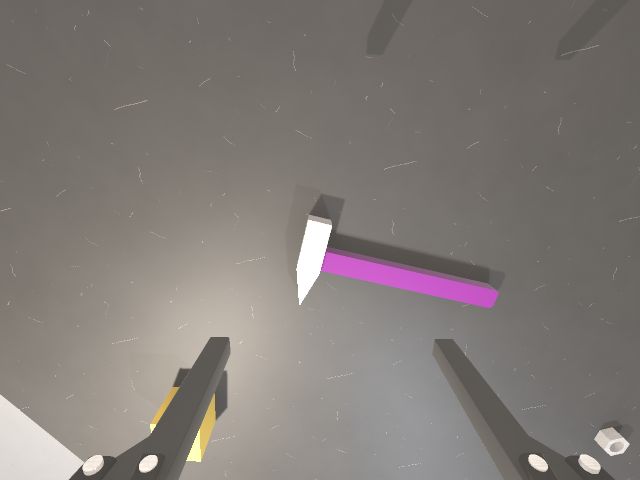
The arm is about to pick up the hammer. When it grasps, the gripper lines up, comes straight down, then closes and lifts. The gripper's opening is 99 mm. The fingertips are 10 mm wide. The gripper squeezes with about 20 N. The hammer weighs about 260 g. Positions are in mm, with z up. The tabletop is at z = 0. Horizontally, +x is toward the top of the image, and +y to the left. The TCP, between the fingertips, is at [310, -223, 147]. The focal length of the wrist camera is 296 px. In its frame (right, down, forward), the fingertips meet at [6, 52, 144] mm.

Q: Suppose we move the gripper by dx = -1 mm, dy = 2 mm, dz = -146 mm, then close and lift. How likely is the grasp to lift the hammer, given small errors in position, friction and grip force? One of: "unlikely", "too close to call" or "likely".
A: too close to call

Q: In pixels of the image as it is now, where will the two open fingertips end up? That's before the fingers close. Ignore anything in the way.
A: [269, 249] and [373, 251]

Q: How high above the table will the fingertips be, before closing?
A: 1 mm

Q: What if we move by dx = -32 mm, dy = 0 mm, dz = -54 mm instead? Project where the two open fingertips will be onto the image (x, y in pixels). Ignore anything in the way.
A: [255, 335] and [398, 336]

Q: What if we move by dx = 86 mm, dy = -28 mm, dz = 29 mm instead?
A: [271, 164] and [591, 171]

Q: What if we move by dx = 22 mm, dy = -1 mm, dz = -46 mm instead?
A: [248, 267] and [409, 269]

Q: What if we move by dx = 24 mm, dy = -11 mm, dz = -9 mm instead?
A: [254, 292] and [453, 294]

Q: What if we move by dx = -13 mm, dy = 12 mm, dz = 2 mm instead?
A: [206, 371] and [407, 372]

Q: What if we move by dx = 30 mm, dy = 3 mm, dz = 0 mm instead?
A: [218, 290] and [434, 292]

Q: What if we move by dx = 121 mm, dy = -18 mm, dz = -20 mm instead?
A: [261, 74] and [488, 80]

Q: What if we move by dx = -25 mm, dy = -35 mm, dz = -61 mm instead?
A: [306, 319] and [445, 321]
